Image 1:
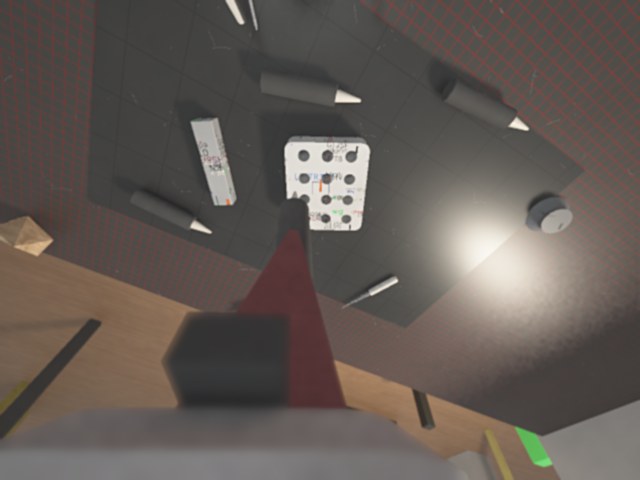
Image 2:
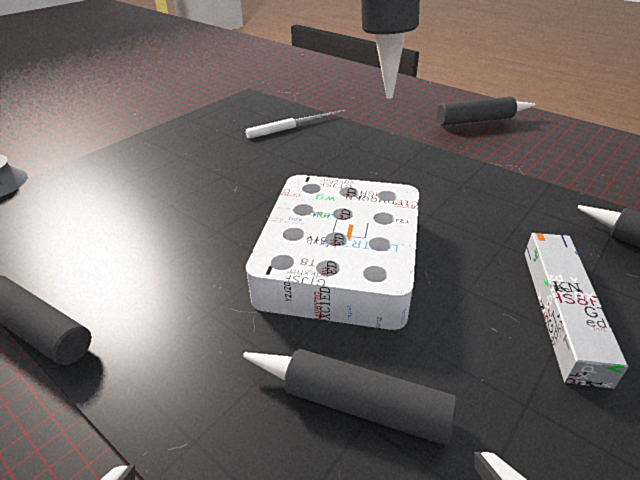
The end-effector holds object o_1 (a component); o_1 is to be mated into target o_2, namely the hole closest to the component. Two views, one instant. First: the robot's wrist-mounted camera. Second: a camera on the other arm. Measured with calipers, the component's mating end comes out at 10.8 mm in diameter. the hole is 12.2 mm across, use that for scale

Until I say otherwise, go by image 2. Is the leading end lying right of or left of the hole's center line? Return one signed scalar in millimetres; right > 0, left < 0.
-0.4
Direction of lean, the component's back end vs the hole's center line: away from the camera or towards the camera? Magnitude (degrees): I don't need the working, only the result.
5 degrees away
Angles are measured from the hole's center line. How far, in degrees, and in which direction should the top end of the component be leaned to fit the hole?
5° to the right
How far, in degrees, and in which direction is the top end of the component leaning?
5° to the left
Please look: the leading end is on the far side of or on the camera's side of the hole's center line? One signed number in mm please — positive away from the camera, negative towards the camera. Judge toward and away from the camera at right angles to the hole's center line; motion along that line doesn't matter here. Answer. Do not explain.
0.3
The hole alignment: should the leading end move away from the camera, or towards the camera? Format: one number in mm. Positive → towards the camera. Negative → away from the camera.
0.3
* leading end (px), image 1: [295, 192]
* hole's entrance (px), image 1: [303, 155]
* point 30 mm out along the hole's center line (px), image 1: [301, 165]
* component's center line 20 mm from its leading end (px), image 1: [294, 207]
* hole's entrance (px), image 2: [375, 273]
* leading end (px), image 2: [389, 97]
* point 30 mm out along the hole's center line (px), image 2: [379, 224]
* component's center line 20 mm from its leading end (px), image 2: [390, 38]
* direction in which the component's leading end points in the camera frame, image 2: [0.08, 0.83, 0.55]
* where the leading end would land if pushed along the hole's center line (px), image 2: [374, 273]
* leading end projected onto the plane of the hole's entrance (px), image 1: [304, 156]
